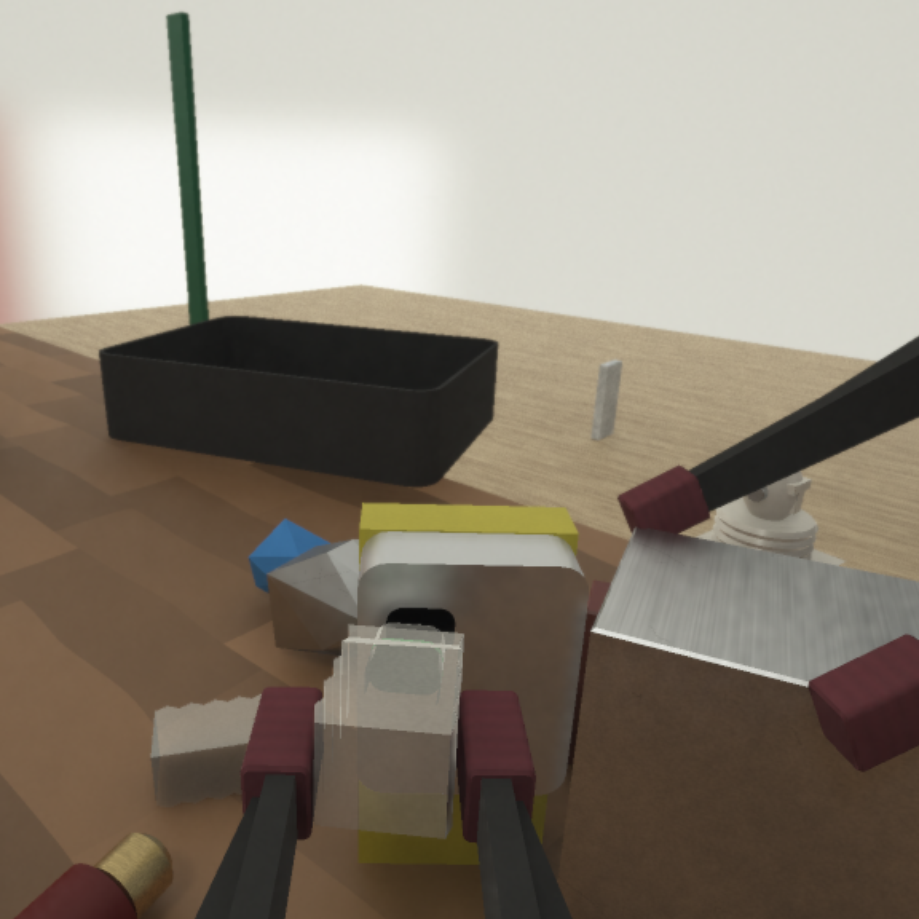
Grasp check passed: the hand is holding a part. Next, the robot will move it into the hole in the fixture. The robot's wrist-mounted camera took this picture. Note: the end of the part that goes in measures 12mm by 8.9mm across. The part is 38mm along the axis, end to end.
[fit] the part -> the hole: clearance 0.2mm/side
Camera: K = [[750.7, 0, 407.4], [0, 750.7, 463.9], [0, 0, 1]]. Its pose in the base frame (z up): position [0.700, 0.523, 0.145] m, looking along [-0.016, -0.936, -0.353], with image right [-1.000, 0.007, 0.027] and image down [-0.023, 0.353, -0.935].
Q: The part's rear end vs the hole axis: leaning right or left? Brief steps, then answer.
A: Tip at [410, 646]
30 mm back along its center line: [388, 746]
If it were straight, that would be at [412, 773]
The difference has a component of 23.8 px left
At about 7.35 px/mm, that's 23.8 / 7.35 = 3.2 mm
Its rear end leans asin(3.2 / 30) = 6° that way, so its tip points right
Answer: Left
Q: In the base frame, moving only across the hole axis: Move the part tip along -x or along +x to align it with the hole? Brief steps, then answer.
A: Move right ≈ 1.8 mm, along [-1.00, 0.00, 0.06]
Move to the far side ≈ -0.6 mm, along [-0.06, 0.00, -1.00]
x: 1.8 × -1.0 + -0.6 × -0.06 = -1.8 mm
Answer: -x
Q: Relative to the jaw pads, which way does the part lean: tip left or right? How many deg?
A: 7° right
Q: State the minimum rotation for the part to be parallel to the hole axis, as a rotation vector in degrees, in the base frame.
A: [-8, 0, 7]
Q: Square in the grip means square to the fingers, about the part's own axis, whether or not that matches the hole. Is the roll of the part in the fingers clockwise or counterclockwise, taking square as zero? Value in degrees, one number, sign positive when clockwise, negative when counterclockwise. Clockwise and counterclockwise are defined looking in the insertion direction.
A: 0
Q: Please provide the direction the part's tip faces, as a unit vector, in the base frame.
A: [-0.12, -0.98, -0.14]
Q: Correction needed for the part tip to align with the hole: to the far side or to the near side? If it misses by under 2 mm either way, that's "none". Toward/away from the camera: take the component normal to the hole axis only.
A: none
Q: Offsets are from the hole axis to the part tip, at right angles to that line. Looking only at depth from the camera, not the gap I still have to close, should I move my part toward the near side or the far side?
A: Toward the near side.
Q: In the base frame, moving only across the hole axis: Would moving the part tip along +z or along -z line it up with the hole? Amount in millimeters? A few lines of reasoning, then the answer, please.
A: Move right ≈ 1.8 mm, along [-1.00, 0.00, 0.06]
Move to the far side ≈ -0.6 mm, along [-0.06, 0.00, -1.00]
z: 1.8 × 0.06 + -0.6 × -1.0 = 0.7 mm
Answer: 0.7 mm +z
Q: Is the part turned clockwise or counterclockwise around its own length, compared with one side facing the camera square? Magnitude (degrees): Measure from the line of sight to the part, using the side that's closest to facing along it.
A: 10° counterclockwise
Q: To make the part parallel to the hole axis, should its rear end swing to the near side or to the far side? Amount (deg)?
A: 8° to the far side
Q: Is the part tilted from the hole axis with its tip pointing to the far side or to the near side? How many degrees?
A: 8° to the far side
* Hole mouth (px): [420, 630]
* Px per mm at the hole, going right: 5.6
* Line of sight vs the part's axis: 27°
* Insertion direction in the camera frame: [-0.01, -0.35, 0.94]
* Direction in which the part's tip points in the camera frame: [0.11, -0.21, 0.97]
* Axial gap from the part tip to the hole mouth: 4.0 mm
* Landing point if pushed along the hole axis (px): [410, 633]
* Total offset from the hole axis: 1.9 mm
